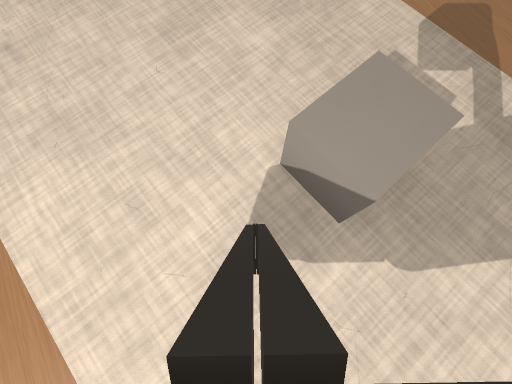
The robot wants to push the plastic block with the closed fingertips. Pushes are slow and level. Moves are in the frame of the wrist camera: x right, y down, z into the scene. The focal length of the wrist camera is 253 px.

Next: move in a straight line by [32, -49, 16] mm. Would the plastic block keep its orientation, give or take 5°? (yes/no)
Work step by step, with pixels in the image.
The push goes from [255, 236] to [302, 161].
In the image, it goes mostly up.
The center of mass is at [357, 143]. Projected to the push's height, it's at [346, 157].
The push's line passes left of the center of mass.
Pushing up, left of the center of mass, turns it clockwise.
Answer: no

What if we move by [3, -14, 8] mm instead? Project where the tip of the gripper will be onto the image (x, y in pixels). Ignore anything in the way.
[259, 212]

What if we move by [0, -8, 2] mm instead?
[255, 223]
